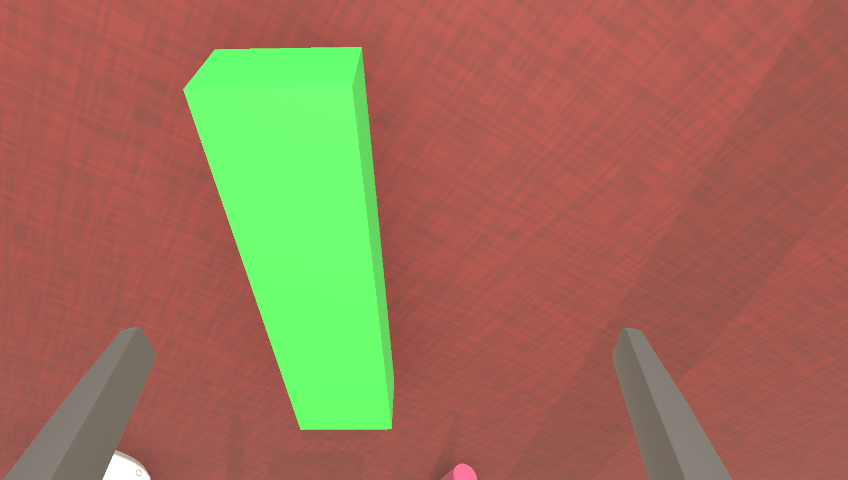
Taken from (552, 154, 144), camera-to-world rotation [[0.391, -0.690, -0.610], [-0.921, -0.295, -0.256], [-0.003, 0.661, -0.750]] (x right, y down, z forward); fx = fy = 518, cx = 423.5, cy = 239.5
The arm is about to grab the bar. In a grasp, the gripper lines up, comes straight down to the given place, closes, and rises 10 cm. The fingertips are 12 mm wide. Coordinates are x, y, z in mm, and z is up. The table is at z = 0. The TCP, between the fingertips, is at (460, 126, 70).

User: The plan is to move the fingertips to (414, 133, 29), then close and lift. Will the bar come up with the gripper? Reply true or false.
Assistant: false

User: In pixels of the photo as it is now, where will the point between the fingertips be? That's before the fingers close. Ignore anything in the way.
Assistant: (322, 315)

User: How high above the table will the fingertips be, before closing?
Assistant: 29 mm
